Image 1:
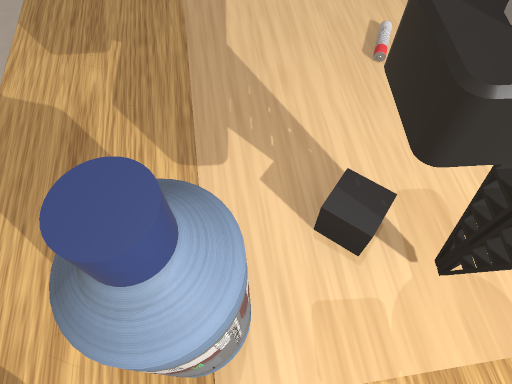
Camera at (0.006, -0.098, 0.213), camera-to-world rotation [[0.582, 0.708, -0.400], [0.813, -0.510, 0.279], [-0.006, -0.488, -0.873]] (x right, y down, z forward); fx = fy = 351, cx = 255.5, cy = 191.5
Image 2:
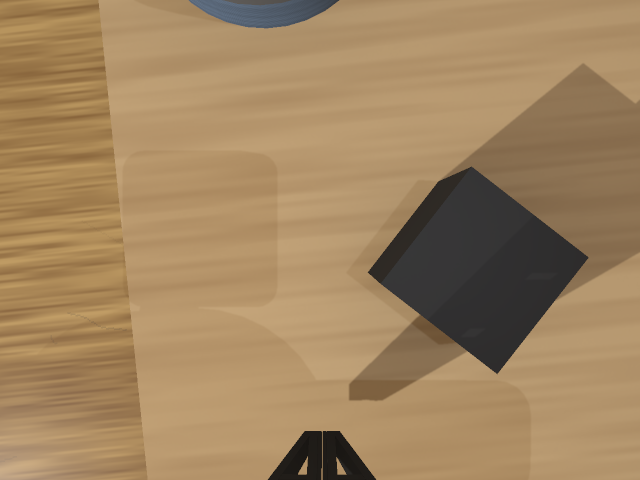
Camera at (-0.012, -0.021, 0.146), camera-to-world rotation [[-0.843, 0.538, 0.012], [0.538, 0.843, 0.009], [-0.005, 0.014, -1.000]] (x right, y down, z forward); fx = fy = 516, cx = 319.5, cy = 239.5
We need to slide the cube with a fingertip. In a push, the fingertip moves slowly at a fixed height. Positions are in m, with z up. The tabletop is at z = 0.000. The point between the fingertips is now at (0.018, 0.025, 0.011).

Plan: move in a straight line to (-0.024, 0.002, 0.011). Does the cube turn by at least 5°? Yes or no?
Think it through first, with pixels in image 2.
The push goes from (322, 439) to (408, 279).
In image 2, it goes mostly up.
The center of mass is at (464, 265). Projected to the push's height, it's at (458, 264).
The push's line passes left of the center of mass.
Pushing up, left of the center of mass, turns it clockwise.
Answer: Yes
